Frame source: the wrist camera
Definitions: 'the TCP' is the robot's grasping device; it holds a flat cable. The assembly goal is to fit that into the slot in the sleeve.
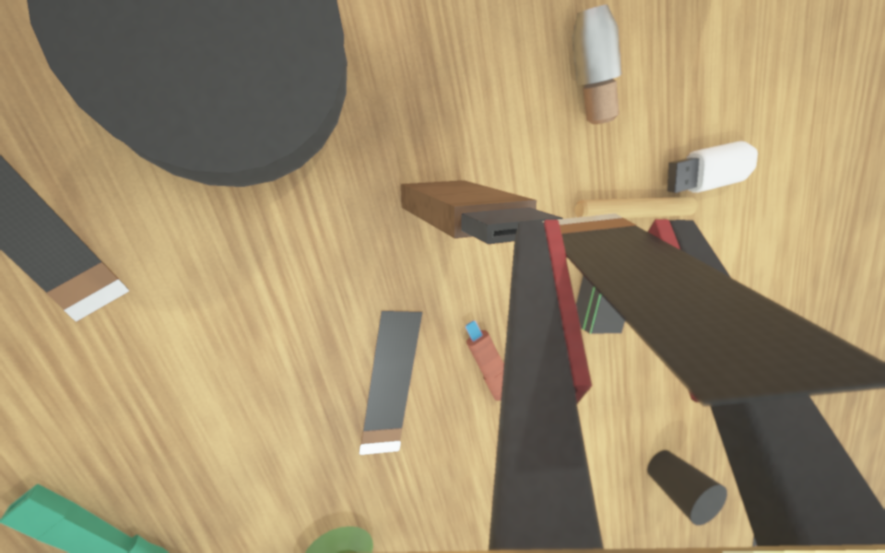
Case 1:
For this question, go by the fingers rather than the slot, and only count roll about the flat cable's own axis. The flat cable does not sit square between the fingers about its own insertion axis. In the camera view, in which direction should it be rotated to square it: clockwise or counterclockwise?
Clockwise

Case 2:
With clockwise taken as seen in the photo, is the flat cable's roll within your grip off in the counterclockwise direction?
Yes

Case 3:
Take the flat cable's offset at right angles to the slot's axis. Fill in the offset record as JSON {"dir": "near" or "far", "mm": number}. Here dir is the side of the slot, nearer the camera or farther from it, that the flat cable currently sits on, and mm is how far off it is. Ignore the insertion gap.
{"dir": "far", "mm": 2.1}

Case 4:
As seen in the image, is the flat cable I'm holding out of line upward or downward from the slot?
upward

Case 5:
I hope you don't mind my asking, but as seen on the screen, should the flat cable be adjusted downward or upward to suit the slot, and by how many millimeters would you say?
Downward, 5.5 mm

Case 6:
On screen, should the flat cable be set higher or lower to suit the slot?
lower

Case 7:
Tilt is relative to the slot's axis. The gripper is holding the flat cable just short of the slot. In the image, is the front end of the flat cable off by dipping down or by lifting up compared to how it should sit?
up

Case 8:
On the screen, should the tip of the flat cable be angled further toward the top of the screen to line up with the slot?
No

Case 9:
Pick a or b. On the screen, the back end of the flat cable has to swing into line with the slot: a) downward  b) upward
b

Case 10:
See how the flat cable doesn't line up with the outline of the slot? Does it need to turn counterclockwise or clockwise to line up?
clockwise

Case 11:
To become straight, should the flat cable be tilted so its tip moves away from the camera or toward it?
It should be tilted so its tip moves toward the camera.
